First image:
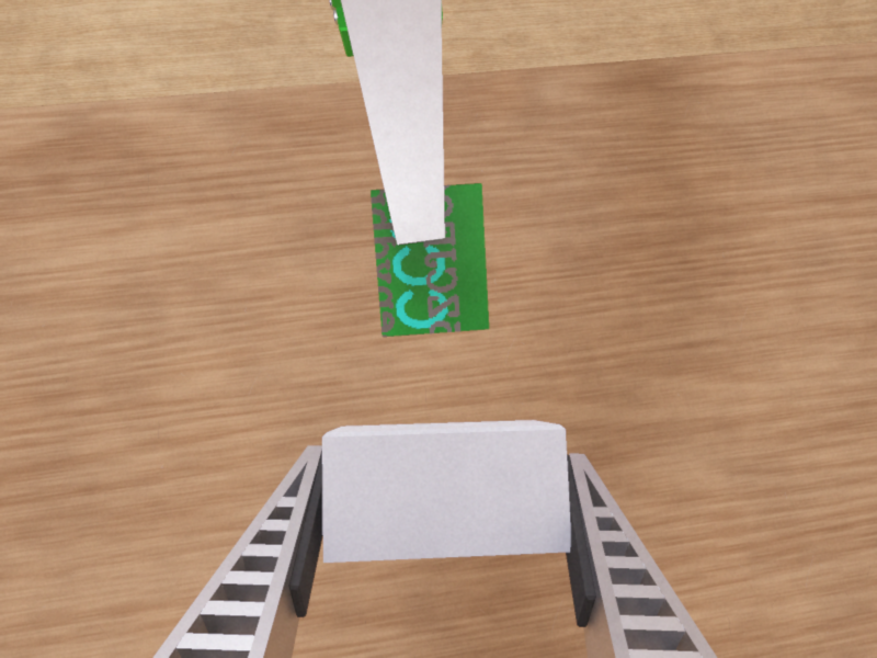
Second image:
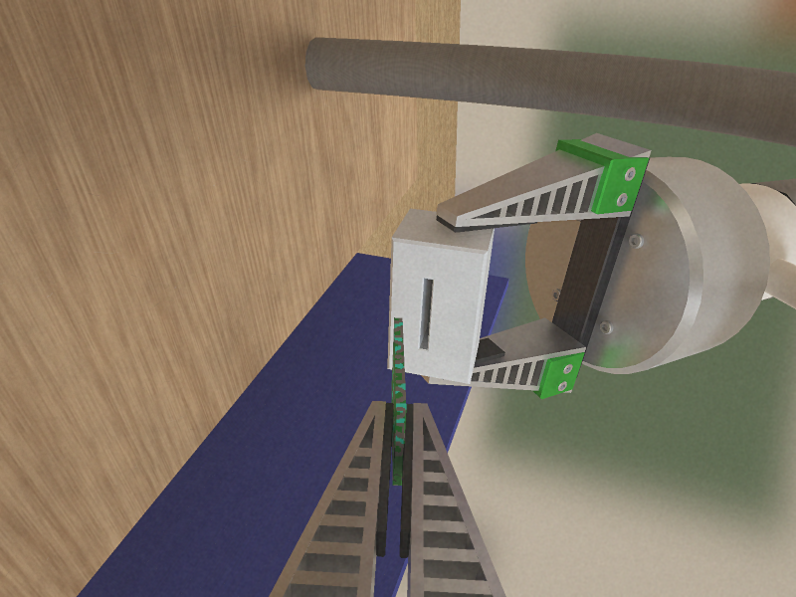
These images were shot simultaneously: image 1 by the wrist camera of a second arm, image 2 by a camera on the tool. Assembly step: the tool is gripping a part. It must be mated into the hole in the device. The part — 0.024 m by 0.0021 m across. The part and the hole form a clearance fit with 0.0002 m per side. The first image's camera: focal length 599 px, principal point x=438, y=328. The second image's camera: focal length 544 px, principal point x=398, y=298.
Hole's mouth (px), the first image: x=439, y=425
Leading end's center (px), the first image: x=435, y=332
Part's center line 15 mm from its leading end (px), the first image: x=431, y=265
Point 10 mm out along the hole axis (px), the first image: x=438, y=378
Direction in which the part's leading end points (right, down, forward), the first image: [0.06, 0.99, 0.15]
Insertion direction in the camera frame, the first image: [0.03, 0.99, -0.11]
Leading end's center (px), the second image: x=396, y=354
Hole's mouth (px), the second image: x=425, y=316
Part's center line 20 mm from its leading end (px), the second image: x=398, y=409
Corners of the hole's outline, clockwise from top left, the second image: x=423, y=278, x=432, y=280, x=427, y=350, x=418, y=349
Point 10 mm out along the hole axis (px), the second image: x=418, y=334
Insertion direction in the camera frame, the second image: [0.24, -0.49, 0.84]
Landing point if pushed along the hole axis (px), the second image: x=413, y=314
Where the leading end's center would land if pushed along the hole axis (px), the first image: x=438, y=424
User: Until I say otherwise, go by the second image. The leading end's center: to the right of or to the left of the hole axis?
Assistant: Left
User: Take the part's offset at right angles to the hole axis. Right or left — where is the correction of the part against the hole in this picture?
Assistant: Right
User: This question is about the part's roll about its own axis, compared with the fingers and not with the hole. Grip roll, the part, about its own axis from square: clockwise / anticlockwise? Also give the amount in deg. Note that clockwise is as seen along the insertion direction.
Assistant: 0°
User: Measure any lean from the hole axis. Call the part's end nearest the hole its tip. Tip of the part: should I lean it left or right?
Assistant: Right.
